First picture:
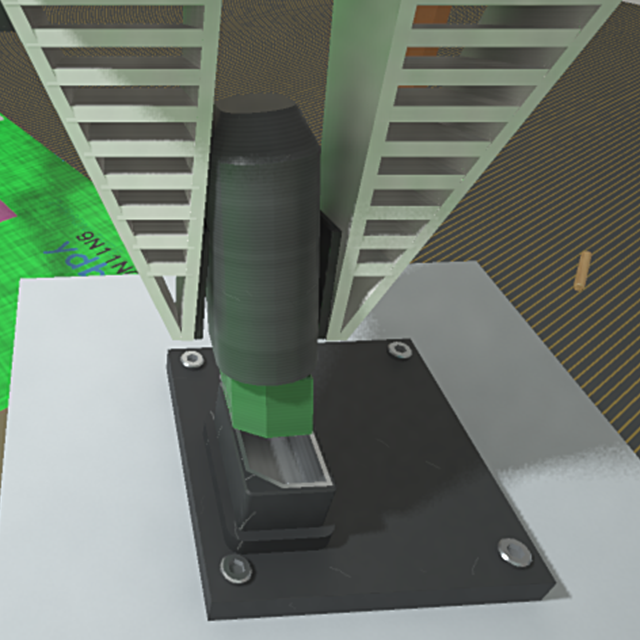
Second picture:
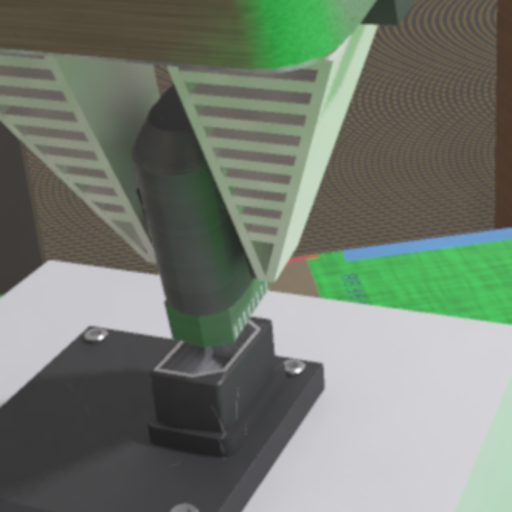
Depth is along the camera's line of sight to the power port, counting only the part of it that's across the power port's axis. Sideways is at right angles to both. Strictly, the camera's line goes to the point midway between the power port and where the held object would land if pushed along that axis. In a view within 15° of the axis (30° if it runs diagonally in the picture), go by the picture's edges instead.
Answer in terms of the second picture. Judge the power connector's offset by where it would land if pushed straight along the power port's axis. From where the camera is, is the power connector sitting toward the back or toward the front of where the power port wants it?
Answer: front
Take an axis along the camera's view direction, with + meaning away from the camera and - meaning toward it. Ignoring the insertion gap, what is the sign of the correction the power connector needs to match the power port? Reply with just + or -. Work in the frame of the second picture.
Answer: +
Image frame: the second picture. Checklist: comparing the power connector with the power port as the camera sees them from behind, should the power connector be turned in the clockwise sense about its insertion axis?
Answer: No
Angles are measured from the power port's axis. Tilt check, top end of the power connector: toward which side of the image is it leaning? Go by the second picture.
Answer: Left
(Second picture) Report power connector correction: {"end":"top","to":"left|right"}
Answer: {"end":"top","to":"right"}
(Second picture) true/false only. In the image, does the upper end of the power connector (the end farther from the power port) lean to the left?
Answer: true
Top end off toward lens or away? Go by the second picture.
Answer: toward
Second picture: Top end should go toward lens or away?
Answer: away
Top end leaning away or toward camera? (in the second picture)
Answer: toward
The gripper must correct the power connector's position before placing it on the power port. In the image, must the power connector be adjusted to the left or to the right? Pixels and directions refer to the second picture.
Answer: To the left
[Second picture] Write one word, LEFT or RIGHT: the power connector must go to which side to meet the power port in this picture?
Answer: LEFT
